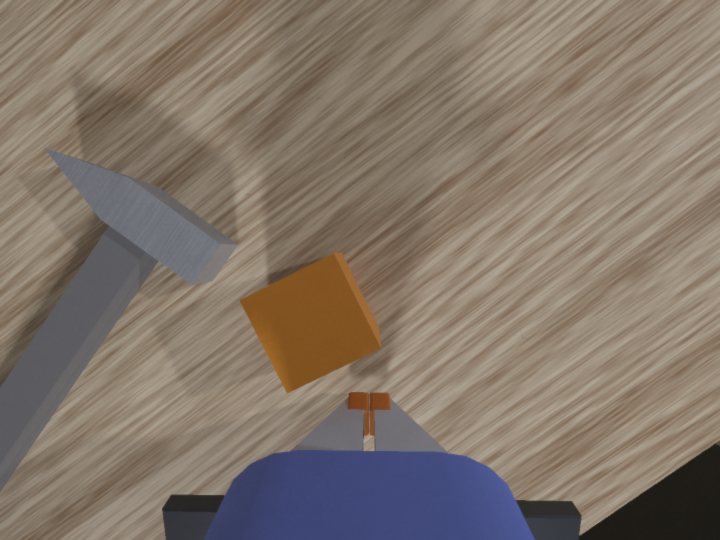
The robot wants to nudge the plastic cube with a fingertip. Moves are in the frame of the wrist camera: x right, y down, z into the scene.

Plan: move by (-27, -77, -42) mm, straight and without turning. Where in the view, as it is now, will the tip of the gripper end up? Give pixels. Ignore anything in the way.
(292, 221)

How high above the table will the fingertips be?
48 mm

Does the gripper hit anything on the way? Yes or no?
Yes

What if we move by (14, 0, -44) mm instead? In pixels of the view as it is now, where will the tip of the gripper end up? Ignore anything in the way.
(413, 451)
